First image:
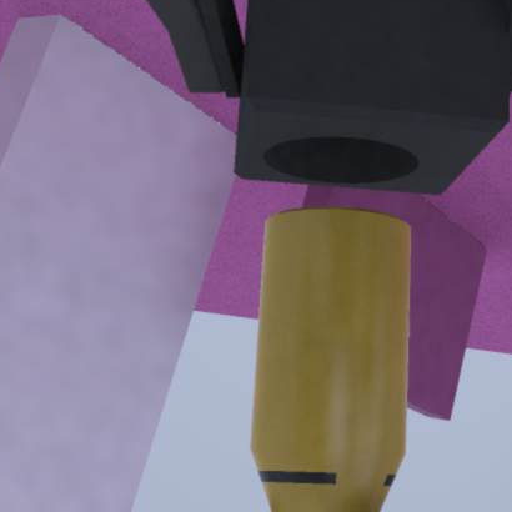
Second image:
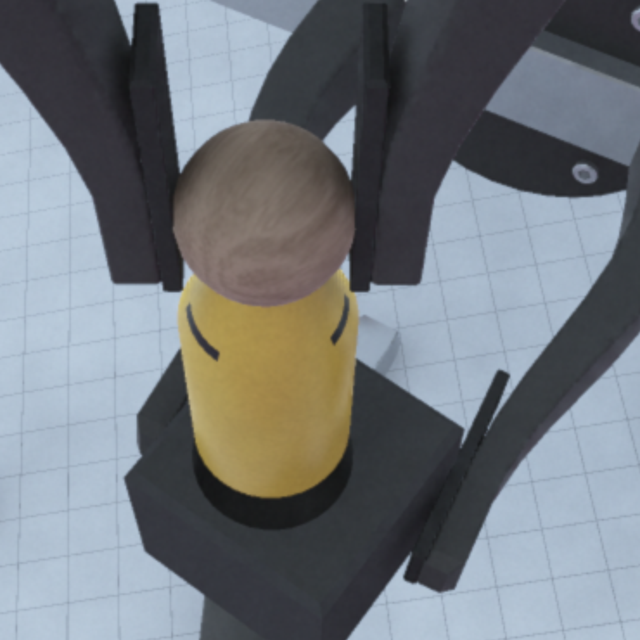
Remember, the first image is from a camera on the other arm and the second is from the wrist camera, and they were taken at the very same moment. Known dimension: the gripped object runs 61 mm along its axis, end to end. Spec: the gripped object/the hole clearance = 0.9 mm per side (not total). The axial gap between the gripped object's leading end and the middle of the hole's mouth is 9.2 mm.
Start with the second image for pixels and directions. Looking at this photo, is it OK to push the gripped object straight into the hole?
Yes. It's lined up and straight, so slide it straight in.
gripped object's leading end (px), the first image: (338, 224)
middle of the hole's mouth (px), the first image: (341, 161)
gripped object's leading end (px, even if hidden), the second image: (271, 426)
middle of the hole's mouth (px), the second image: (272, 453)
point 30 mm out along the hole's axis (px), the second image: (269, 355)
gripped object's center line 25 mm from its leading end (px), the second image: (268, 338)
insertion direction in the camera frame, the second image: [0.01, 0.45, 0.89]
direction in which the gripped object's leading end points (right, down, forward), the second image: [0.01, 0.45, 0.89]
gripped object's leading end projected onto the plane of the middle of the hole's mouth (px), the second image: (272, 453)
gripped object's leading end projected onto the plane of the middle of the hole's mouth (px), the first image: (341, 161)
